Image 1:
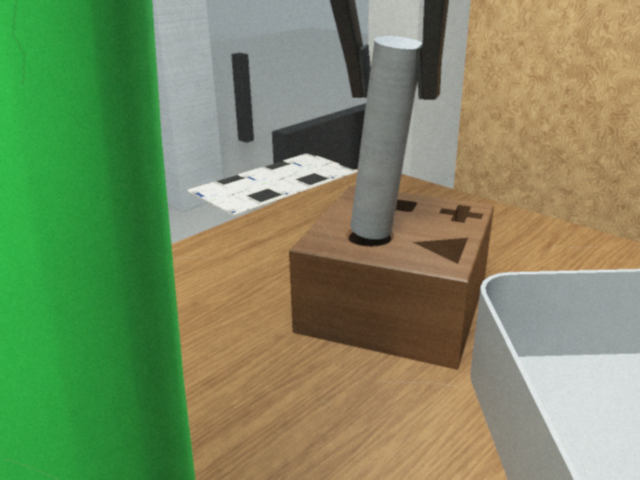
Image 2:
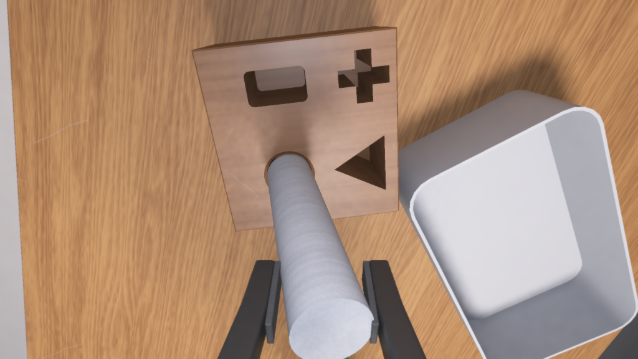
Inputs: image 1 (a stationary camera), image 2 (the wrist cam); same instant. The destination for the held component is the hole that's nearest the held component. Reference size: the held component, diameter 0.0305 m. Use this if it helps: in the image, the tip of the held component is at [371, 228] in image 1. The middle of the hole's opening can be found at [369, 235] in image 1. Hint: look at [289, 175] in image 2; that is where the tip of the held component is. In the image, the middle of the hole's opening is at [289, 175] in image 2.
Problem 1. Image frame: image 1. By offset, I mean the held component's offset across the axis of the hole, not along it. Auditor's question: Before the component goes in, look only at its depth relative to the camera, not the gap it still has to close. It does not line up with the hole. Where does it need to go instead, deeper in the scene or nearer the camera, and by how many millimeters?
Nearer the camera, 2 mm

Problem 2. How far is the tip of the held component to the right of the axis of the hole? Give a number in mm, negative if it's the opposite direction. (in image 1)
+1

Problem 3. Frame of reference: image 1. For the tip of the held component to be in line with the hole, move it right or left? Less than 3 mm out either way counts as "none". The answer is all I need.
none

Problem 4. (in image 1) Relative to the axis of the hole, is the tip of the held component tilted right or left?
left

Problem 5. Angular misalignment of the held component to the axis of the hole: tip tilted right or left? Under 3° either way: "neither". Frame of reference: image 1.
left

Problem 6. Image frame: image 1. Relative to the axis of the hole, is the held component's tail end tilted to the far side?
no
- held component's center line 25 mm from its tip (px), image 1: [375, 197]
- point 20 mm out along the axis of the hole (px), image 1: [370, 210]
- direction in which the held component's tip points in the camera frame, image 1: [-0.08, 0.85, 0.52]
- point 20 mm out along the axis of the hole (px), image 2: [289, 187]
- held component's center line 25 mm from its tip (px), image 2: [293, 191]
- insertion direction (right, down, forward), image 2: [-0.07, -0.41, 0.91]
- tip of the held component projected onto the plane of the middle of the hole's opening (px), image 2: [289, 172]
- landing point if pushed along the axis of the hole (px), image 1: [371, 234]
